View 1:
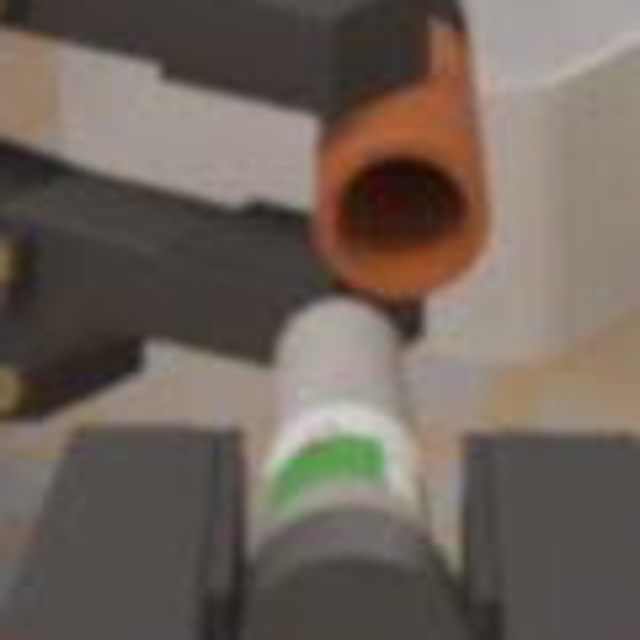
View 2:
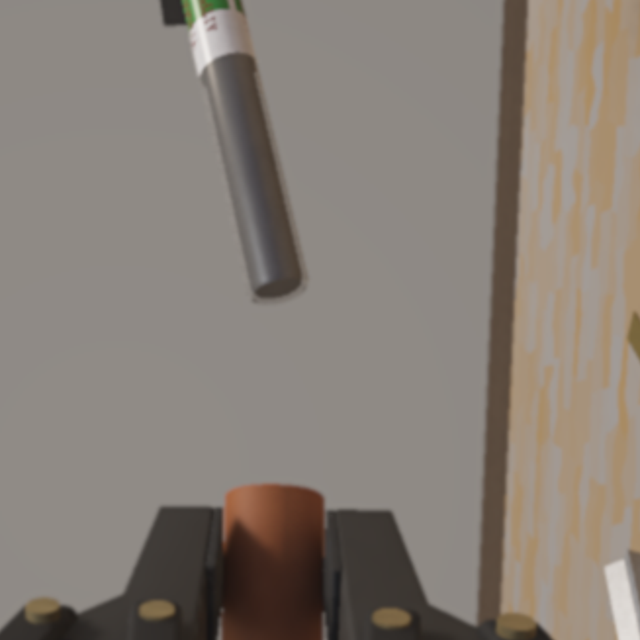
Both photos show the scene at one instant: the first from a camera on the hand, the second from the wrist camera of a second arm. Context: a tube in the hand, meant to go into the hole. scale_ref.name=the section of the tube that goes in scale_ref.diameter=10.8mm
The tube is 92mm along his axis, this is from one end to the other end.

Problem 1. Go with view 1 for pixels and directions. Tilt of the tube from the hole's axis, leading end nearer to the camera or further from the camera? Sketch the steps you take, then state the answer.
If it were straight, the tube would be seen about 23° from end-on
It's seen about 10° from end-on
Its tail end leans 23 - 10 = 13° nearer to the camera, so its leading end points further from the camera
So: Further
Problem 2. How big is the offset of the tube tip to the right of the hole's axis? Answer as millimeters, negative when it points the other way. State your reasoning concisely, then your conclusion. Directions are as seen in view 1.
Leading end at (340, 362), hole at (401, 218)
Gap along the axis ≈ 35.0 mm
Pushed straight in, it lands at (342, 220)
Its miss has a component of 59.2 px to the left
Scale that way ≈ 10.63 px/mm
Offset = 59.2 / 10.63 = 5.6 mm
So: -5.6
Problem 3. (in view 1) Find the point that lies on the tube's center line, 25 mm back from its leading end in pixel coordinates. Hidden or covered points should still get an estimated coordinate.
(342, 422)
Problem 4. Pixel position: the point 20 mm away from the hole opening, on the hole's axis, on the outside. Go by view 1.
(404, 296)
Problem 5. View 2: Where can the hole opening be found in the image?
(274, 495)
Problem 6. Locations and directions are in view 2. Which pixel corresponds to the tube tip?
(278, 291)
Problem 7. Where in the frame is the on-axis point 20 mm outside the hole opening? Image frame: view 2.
(276, 384)
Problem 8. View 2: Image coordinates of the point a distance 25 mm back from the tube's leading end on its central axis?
(250, 167)
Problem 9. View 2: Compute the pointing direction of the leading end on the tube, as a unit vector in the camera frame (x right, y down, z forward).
[0.16, 0.94, -0.29]
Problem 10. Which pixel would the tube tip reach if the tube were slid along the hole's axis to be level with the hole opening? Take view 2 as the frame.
(275, 487)
